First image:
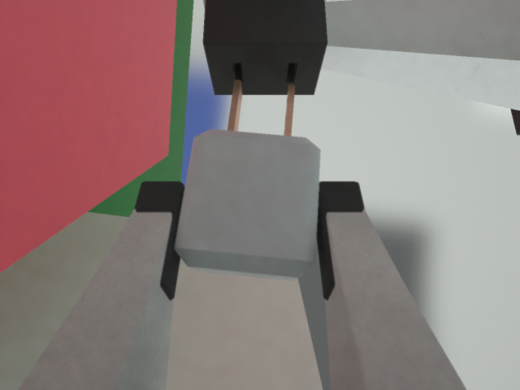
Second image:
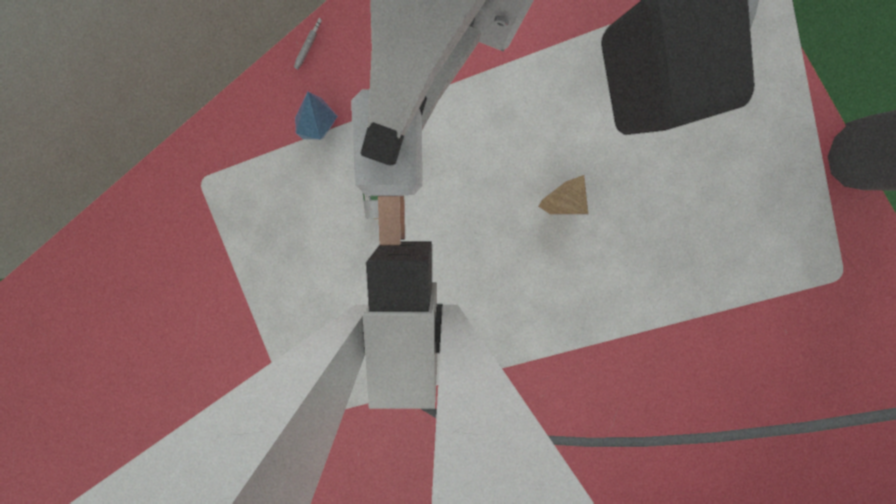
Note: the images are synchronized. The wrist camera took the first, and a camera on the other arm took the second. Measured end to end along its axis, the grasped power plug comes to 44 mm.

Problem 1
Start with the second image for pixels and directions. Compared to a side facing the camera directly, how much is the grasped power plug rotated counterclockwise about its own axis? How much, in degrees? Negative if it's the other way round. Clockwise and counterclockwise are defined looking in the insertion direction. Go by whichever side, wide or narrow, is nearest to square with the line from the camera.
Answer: -9
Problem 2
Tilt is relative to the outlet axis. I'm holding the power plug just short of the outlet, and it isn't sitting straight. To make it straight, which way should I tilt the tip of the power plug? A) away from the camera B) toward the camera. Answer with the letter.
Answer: A
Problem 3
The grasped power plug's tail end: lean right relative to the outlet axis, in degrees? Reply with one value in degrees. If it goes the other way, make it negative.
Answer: 1
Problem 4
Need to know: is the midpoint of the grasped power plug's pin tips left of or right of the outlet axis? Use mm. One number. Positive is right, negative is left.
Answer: -3
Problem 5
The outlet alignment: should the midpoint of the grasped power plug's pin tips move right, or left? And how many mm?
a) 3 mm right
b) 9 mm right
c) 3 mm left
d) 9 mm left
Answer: a
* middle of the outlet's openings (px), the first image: (264, 73)
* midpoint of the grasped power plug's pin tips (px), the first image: (264, 89)
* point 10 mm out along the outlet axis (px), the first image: (264, 110)
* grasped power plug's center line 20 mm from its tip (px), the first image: (256, 165)
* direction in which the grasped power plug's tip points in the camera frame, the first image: [0.10, -0.95, 0.29]
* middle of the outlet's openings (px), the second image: (402, 249)
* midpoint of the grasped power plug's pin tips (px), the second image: (393, 242)
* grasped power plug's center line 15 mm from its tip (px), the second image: (392, 195)
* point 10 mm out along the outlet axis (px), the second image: (401, 219)
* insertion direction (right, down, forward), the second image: [0.00, 0.96, 0.26]
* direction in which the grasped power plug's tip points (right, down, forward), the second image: [0.00, 0.99, 0.17]
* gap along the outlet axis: 2 mm
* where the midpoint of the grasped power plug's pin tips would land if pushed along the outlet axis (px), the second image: (393, 249)
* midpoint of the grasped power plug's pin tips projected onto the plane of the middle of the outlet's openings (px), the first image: (264, 80)
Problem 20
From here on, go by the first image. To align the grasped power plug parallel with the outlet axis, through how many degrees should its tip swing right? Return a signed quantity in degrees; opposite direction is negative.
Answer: -6
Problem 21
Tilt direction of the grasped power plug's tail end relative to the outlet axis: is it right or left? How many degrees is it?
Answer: 6° left
